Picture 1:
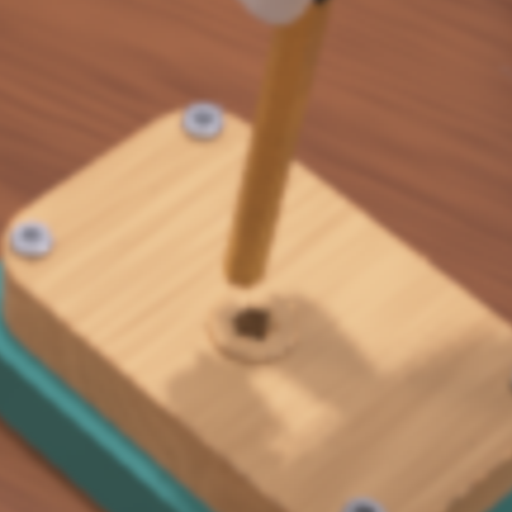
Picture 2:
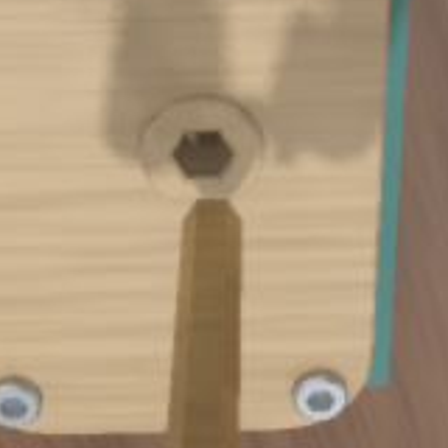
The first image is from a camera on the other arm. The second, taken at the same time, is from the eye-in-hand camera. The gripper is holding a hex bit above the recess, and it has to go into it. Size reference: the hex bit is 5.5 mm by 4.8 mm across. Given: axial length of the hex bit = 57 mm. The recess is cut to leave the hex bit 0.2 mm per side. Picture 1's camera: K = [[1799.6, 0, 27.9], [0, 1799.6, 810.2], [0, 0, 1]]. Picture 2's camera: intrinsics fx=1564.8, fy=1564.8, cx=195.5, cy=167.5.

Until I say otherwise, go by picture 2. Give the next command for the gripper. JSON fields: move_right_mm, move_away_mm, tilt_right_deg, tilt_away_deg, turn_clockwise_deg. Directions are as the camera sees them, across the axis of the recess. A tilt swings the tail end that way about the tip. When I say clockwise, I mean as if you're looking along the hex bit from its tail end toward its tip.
{"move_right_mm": -0.7, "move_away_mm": -2.6, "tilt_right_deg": 3, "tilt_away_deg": 1, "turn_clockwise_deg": 0}
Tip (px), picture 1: [242, 276]
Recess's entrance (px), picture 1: [254, 321]
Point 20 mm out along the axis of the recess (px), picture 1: [275, 207]
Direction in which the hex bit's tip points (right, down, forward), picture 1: [-0.06, 0.45, 0.89]
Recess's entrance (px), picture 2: [202, 157]
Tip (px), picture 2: [212, 218]
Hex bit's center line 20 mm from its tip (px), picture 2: [206, 348]
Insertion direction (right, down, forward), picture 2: [-0.01, -0.52, 0.86]
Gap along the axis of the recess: 6.8 mm
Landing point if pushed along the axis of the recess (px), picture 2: [211, 180]
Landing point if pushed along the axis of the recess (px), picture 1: [235, 312]

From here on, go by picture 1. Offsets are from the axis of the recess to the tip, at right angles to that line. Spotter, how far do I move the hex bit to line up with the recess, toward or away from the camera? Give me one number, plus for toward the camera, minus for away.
+1.0 mm

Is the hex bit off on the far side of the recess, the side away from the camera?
Yes
